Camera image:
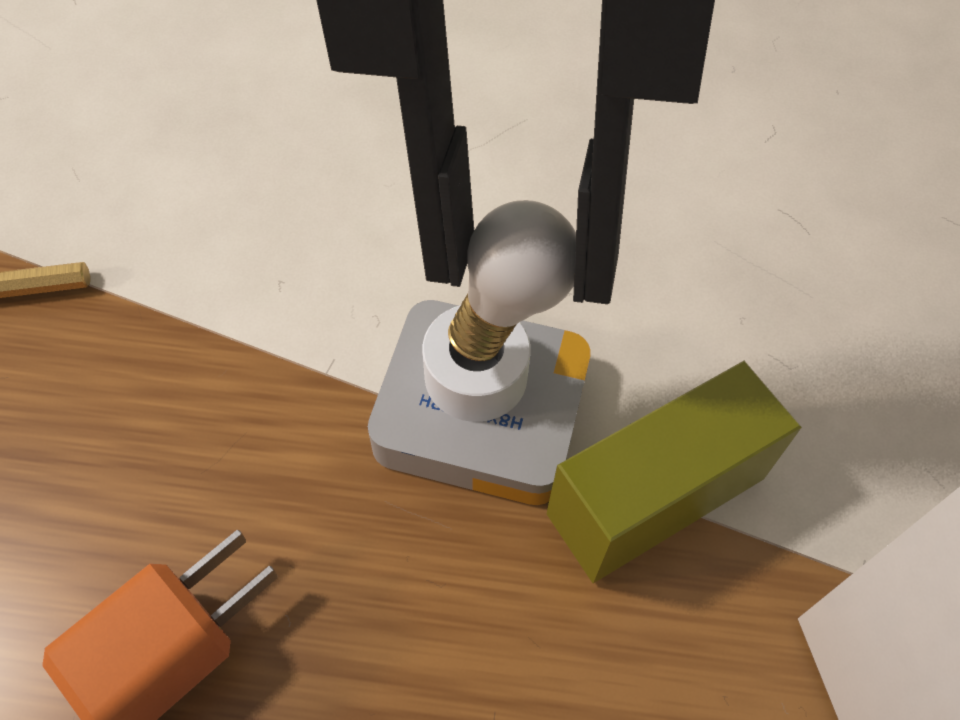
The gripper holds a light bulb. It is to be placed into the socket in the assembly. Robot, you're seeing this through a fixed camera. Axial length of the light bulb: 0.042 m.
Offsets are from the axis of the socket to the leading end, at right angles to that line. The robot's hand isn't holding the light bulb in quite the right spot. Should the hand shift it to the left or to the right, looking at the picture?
It should shift it to the right.
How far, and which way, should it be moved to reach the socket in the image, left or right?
1.0 mm right
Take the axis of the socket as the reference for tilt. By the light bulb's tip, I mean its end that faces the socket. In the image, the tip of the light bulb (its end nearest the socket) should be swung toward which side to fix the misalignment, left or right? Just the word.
right
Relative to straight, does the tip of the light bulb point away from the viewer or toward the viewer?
toward
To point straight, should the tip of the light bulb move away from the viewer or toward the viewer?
away
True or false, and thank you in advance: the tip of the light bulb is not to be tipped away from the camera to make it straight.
False
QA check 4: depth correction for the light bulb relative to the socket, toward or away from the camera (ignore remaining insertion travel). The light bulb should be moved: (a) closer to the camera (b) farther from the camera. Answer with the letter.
b
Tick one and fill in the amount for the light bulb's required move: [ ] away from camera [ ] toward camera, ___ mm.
Away from camera, 5.2 mm
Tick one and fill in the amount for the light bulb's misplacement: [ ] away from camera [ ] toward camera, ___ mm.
Toward camera, 5.2 mm
